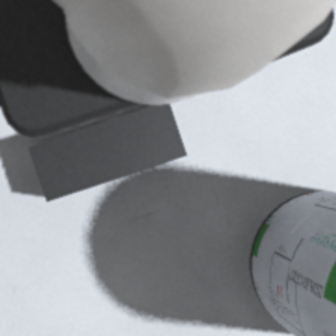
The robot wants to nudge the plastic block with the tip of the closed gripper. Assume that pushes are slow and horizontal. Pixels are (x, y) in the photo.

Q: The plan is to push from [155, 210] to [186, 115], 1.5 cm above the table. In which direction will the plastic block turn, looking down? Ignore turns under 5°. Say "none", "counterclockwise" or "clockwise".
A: counterclockwise
